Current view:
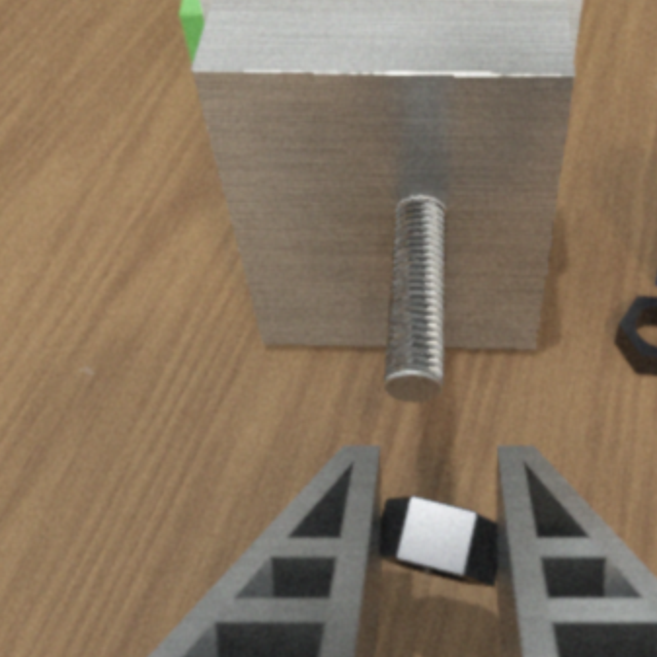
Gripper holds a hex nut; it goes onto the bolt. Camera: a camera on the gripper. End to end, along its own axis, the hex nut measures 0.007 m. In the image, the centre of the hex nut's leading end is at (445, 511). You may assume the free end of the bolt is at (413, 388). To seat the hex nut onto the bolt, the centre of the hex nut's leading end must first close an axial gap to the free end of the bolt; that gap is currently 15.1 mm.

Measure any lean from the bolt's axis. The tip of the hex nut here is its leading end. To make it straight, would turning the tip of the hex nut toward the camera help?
No
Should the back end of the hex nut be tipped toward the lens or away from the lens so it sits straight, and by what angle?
Toward the lens, 14.9°
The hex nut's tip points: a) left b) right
b
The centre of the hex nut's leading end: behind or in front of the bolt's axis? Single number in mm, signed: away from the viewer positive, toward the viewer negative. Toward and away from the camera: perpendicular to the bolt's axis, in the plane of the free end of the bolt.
+2.2
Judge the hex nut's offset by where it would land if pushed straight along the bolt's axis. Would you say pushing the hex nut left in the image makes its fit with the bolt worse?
No
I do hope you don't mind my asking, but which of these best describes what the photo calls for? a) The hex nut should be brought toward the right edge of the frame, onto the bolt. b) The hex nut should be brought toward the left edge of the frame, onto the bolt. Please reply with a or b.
b
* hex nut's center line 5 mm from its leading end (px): (435, 555)
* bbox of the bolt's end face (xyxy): [383, 373, 442, 403]
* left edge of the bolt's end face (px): (383, 388)
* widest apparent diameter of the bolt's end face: 59 px
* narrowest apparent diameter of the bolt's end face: 30 px
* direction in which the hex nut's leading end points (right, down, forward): [0.24, -0.86, 0.45]
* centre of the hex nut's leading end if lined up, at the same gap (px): (408, 503)
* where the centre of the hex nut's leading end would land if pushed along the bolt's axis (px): (447, 398)
